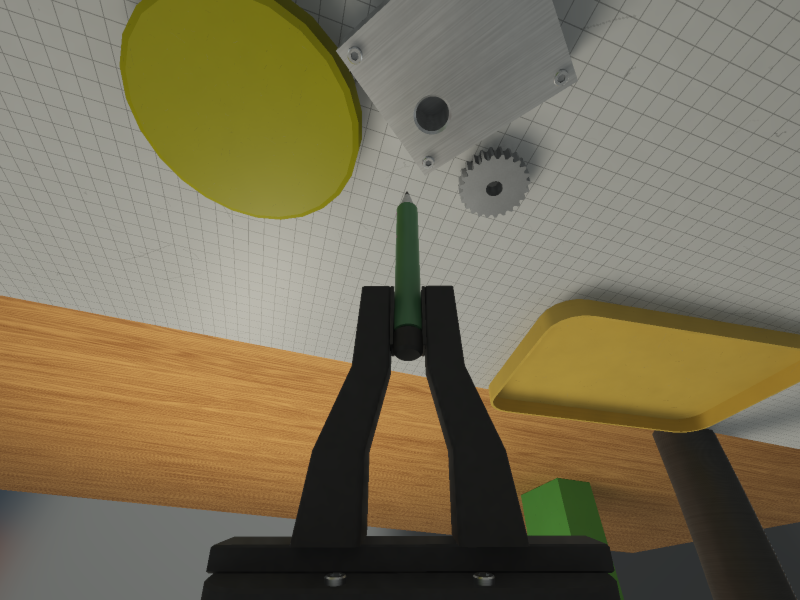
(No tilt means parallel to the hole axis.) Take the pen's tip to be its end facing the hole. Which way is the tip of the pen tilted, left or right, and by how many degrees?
Left, 2 degrees
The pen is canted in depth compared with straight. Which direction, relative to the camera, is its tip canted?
Toward the camera
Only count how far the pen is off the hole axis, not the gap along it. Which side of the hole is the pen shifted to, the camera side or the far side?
The far side, 28.0 mm.
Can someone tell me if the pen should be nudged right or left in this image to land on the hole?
It should be nudged right.
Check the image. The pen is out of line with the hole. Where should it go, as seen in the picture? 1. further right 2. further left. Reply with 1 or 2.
1
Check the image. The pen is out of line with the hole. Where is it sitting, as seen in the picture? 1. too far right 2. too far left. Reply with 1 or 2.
2
